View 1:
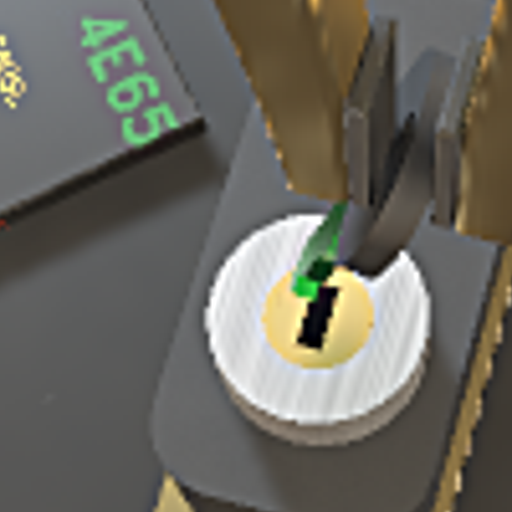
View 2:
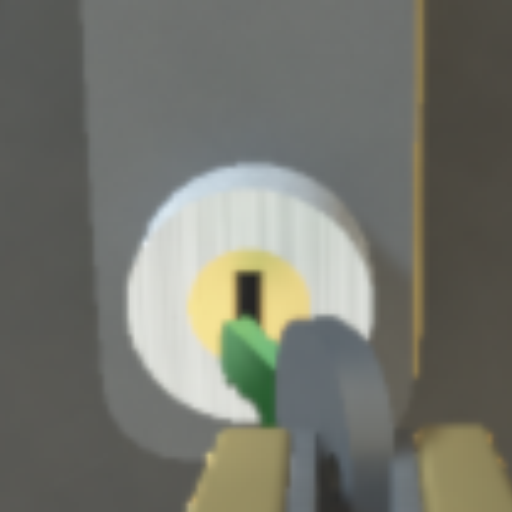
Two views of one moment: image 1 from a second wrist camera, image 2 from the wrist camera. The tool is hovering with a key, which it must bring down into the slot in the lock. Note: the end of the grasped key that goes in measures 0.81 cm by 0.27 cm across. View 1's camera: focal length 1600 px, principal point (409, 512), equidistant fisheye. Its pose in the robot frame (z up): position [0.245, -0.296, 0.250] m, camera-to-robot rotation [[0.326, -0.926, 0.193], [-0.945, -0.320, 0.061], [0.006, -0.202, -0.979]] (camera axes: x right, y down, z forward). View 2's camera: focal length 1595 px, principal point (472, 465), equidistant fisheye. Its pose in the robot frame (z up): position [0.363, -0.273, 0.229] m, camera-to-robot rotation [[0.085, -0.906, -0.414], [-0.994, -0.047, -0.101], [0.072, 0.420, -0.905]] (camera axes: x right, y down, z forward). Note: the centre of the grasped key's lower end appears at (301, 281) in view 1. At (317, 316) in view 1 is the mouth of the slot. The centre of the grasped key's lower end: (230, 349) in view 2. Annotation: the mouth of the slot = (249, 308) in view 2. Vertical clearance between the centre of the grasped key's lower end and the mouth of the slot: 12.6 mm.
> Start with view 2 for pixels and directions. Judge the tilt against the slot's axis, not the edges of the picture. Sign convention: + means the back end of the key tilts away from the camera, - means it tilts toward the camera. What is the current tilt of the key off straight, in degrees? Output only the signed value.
-9
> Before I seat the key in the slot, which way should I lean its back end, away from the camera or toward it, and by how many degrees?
Away from the camera, by 9 degrees.
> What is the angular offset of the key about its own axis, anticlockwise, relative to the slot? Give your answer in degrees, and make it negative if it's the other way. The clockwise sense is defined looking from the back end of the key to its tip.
0
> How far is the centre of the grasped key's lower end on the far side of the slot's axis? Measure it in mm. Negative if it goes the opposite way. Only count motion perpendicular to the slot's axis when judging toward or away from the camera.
1
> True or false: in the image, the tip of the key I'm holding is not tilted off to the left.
False
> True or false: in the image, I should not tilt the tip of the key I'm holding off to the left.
True
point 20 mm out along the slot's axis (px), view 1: (309, 260)
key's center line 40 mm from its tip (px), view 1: (415, 145)
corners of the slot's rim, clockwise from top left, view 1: (314, 281), (340, 287), (321, 351), (295, 344)
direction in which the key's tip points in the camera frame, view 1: [-0.33, 0.20, 0.92]
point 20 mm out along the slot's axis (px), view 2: (237, 372)
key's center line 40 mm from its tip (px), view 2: (349, 466)
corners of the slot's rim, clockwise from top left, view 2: (233, 271), (263, 271), (265, 344), (235, 344)
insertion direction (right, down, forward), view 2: [-0.07, -0.42, 0.90]
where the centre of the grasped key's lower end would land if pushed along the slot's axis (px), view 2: (238, 310)
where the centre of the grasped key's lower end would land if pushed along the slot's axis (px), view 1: (307, 315)
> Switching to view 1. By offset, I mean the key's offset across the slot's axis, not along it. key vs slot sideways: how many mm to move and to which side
1 mm, right
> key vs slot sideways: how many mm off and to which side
1 mm, left
